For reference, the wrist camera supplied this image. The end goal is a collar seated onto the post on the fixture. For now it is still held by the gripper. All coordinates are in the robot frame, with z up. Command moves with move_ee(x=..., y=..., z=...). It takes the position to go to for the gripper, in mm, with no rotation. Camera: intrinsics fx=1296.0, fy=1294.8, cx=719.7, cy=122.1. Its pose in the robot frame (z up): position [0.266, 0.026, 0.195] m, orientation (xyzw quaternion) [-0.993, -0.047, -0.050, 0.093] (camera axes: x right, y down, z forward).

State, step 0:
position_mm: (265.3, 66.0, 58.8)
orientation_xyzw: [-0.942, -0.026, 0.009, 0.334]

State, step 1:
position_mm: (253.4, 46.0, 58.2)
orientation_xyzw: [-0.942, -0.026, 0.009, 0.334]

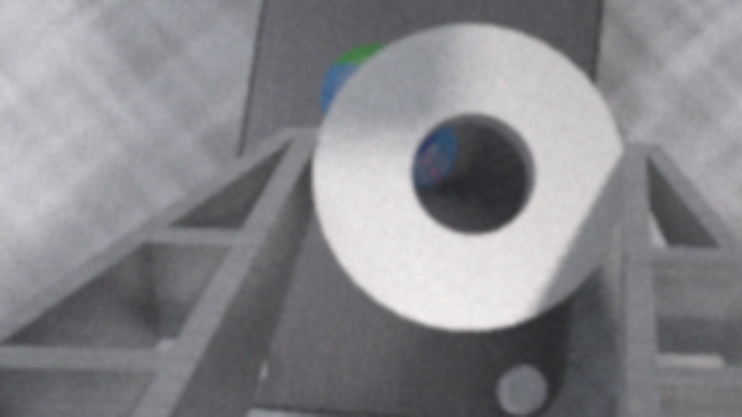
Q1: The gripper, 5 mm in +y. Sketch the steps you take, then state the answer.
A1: Now at (253.4, 46.0, 58.2)
Move by (0.0, 5.0, 0.0)
x: 253.4 + 0.0 = 253.4
y: 46.0 + 5.0 = 51.0
z: 58.2 + 0.0 = 58.2
Final answer: move_ee(x=253.4, y=51.0, z=58.2)

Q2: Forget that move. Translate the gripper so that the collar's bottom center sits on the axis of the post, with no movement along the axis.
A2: move_ee(x=241.5, y=55.5, z=58.2)

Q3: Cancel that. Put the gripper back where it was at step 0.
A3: move_ee(x=265.3, y=66.0, z=58.8)

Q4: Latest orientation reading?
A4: [-0.942, -0.026, 0.009, 0.334]
